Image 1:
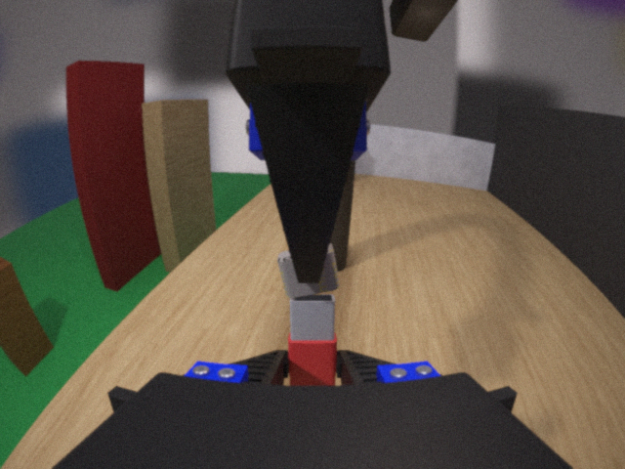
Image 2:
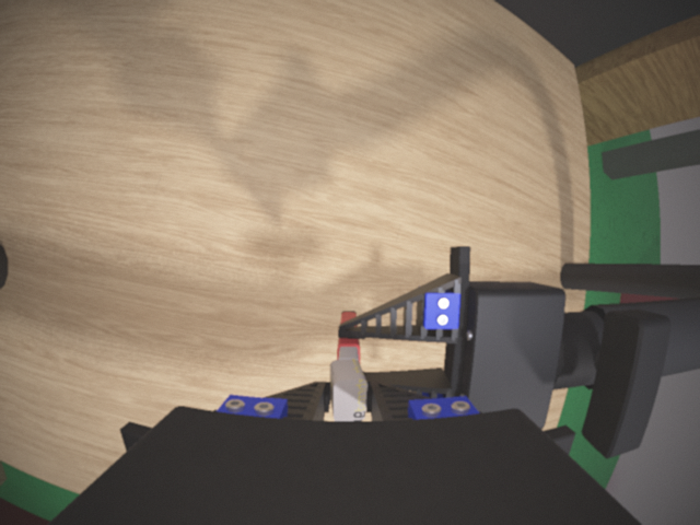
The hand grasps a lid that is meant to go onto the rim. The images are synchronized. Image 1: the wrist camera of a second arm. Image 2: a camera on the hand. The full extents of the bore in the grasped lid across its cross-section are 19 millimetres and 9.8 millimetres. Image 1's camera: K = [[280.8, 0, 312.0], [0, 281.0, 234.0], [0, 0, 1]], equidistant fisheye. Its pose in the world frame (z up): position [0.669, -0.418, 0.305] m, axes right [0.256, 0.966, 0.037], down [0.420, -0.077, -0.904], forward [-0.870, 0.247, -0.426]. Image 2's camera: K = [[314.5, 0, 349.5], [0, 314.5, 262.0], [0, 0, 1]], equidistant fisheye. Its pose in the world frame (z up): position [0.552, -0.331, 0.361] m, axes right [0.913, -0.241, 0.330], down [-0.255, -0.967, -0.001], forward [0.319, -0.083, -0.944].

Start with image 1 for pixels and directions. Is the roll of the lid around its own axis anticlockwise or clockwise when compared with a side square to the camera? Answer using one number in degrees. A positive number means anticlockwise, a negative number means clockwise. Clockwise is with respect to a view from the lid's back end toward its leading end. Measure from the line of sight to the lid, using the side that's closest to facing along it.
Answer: -4
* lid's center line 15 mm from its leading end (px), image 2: [349, 400]
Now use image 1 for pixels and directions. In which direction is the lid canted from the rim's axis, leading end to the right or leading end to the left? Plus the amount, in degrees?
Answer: right, 11°
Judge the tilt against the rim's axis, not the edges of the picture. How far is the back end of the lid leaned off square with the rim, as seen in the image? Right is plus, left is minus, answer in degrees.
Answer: -11°
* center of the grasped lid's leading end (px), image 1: [312, 287]
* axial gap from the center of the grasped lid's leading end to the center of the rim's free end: 4 mm
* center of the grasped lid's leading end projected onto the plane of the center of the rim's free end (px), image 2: [344, 377]
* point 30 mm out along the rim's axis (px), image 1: [312, 225]
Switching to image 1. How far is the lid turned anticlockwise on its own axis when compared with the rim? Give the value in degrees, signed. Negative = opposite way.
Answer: 0
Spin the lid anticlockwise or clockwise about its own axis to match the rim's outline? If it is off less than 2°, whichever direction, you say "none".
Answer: none
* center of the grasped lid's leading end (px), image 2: [344, 380]
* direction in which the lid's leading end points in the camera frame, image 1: [0.19, 0.95, 0.26]
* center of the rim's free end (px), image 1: [312, 297]
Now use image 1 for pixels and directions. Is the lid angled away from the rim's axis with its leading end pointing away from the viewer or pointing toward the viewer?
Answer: away
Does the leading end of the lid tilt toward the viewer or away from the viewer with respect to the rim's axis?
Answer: away
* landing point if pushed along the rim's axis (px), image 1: [312, 296]
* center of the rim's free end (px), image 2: [348, 377]
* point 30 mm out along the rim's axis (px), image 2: [348, 408]
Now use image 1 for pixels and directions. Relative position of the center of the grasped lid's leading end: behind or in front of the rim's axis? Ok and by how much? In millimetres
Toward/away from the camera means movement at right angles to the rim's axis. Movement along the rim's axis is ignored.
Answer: behind, 2 mm
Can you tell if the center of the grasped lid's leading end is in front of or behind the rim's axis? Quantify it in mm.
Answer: behind, 2 mm
